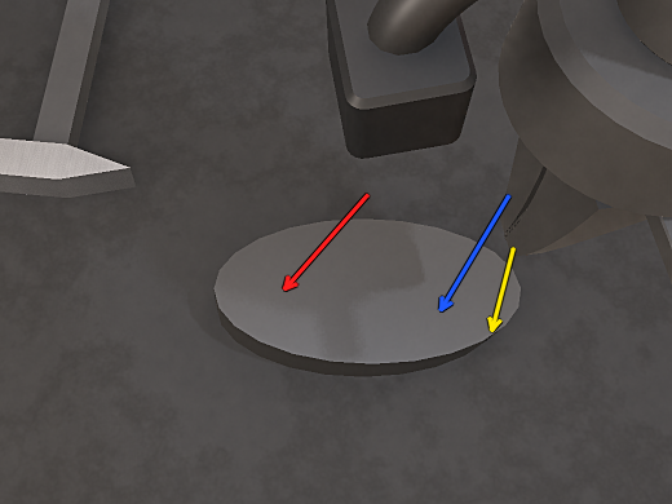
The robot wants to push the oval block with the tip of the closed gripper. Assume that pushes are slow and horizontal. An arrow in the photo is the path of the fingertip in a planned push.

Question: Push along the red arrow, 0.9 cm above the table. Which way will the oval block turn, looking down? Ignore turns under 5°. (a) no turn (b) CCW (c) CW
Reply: b
